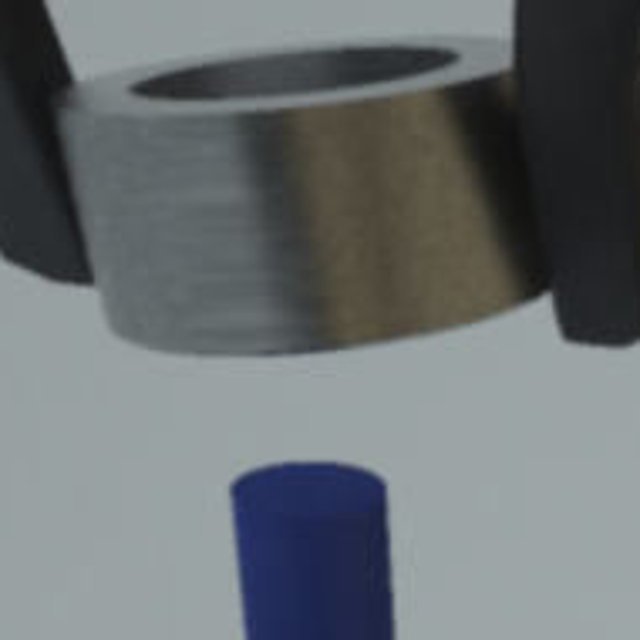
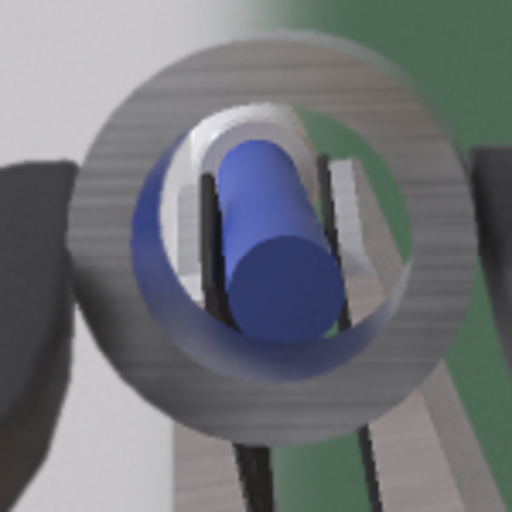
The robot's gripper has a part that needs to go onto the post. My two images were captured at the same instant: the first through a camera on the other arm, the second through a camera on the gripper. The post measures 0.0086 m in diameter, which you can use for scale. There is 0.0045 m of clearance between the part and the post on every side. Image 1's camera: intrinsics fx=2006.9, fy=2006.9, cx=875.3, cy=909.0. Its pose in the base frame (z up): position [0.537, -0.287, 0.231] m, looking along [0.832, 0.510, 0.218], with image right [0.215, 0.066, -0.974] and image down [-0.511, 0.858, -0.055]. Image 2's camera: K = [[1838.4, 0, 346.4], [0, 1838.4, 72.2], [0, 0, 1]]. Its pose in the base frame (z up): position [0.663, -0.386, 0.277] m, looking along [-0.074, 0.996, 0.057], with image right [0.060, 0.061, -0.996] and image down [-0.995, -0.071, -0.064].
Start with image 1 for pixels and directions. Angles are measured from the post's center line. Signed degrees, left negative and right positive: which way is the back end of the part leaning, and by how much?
-7°

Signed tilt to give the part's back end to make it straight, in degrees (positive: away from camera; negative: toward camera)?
-4°

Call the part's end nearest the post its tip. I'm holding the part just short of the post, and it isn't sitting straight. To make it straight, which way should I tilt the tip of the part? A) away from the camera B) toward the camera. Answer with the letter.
A

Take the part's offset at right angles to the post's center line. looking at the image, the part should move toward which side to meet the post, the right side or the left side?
the left side

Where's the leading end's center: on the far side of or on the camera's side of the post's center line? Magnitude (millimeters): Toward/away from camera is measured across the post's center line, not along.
6.7 mm to the far side
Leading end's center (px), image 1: [341, 295]
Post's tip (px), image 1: [309, 487]
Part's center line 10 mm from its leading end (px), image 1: [305, 110]
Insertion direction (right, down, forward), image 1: [-0.08, 0.84, 0.54]
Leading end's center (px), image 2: [287, 216]
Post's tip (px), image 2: [286, 293]
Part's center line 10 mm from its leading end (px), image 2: [273, 239]
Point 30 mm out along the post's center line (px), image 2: [312, 395]
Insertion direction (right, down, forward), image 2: [-0.08, -0.08, 0.99]
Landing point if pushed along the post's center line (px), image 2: [281, 197]
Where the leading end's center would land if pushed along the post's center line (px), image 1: [351, 445]
